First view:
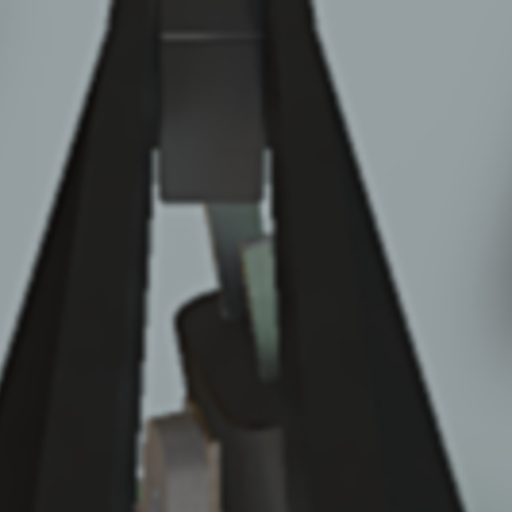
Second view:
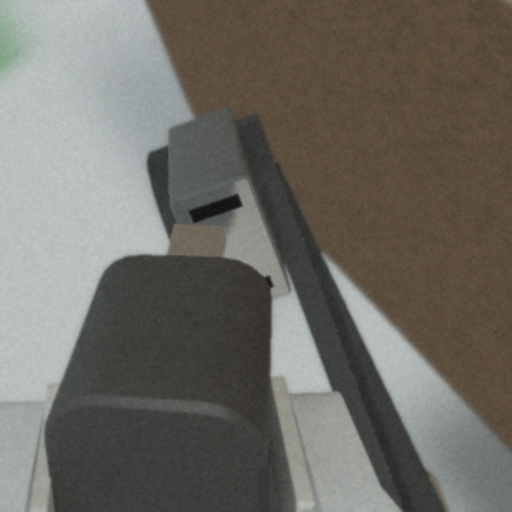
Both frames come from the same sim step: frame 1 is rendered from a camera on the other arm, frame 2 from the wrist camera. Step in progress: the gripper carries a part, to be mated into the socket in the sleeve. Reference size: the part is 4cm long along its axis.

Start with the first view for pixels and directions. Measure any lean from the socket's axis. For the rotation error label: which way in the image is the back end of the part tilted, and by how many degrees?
Right, 8°
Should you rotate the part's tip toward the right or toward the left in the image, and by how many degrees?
Toward the right, 8°
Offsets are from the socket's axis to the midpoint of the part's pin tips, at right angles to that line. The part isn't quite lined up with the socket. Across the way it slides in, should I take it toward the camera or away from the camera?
toward
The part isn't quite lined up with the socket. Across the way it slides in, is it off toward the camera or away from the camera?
away
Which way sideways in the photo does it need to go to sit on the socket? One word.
left
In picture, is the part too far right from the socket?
Yes
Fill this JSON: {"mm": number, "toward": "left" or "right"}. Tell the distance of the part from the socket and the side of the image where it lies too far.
{"mm": 3.9, "toward": "right"}
